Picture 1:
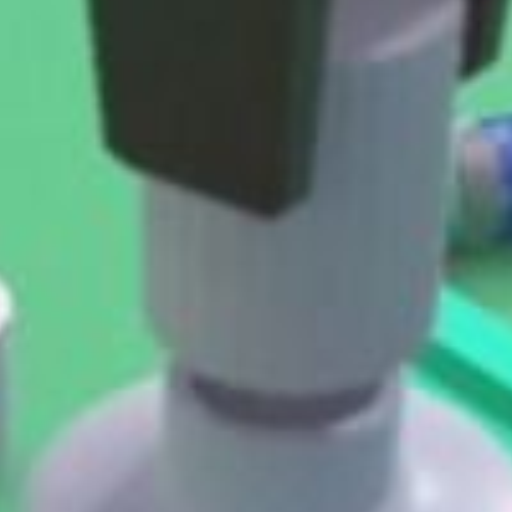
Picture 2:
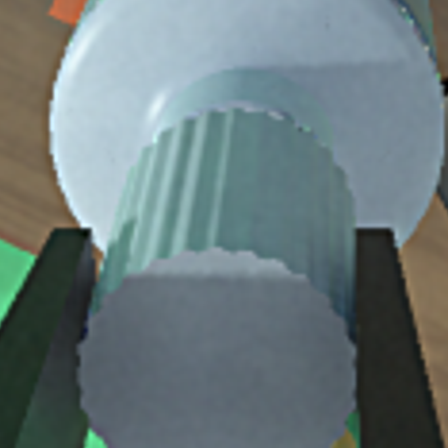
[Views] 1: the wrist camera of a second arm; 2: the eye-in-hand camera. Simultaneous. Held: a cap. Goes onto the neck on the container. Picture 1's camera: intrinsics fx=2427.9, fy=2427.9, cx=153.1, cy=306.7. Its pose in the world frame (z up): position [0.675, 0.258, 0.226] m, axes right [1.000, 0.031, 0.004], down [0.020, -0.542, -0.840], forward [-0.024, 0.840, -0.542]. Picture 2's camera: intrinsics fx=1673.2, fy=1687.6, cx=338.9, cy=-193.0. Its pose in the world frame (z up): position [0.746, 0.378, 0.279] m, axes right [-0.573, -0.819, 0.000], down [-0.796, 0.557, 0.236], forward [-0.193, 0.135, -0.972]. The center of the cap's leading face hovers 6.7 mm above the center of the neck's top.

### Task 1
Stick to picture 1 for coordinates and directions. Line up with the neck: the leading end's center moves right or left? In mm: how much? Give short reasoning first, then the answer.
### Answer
Leading end at x=289, y=309, neck at x=284, y=372
Gap along the axis ≈ 6.7 mm
Pushed straight on, it lands at x=287, y=373
Its miss has a component of 2.4 px right
Scale that way ≈ 11.23 px/mm
Offset = 2.4 / 11.23 = 0.2 mm
Answer: 0.2 mm left

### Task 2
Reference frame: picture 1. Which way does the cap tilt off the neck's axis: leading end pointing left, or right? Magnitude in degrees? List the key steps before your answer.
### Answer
Leading end at x=289, y=309
10 mm back along its center line: x=293, y=211
If it were straight, that would be at x=293, y=211
The difference has a component of 0.1 px left
At about 11.73 px/mm, that's 0.1 / 11.73 = 0.0 mm
Its back end leans asin(0.0 / 10) = 0° that way
Answer: 0 degrees
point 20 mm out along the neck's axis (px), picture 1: x=292, y=177
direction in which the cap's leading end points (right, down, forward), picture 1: [0.00, 0.84, 0.54]
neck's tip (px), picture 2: x=240, y=192
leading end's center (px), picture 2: x=237, y=218
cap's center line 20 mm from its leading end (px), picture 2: x=225, y=315
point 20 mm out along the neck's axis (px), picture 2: x=229, y=282
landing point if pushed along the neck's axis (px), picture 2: x=240, y=190
